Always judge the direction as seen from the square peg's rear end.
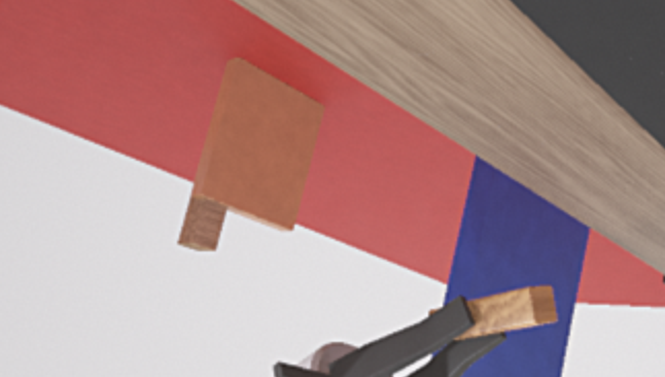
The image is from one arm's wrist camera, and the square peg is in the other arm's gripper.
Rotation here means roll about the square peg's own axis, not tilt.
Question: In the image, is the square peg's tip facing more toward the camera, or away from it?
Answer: Toward

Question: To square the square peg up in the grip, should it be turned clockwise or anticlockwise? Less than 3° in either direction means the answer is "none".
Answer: Anticlockwise
